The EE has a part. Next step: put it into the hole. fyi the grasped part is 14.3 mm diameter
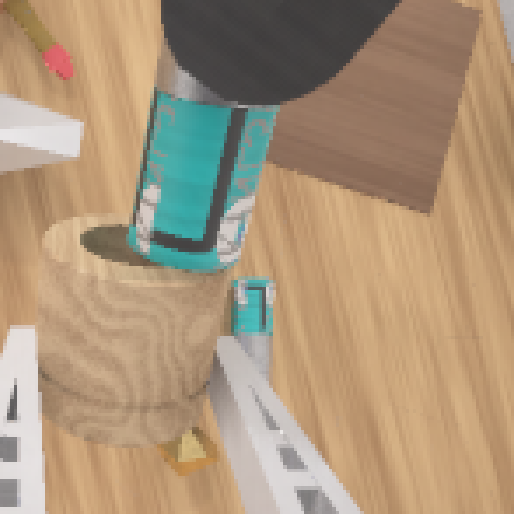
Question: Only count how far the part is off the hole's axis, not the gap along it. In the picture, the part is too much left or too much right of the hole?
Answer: Too much right
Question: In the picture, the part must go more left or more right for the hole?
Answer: More left
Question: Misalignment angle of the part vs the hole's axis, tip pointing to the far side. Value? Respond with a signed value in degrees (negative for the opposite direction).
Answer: 2.6
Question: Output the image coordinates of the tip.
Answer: (182, 249)
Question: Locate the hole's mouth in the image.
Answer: (137, 244)
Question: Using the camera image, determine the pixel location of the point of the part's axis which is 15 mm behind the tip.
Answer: (207, 132)
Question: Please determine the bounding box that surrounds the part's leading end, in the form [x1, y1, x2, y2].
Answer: [127, 227, 238, 273]
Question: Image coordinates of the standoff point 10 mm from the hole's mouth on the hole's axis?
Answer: (148, 168)
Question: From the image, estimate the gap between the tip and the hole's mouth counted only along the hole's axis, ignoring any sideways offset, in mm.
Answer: 0.5 mm
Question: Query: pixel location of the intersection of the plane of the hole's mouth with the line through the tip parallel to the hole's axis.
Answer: (182, 252)
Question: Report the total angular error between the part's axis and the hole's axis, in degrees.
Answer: 3.1 degrees
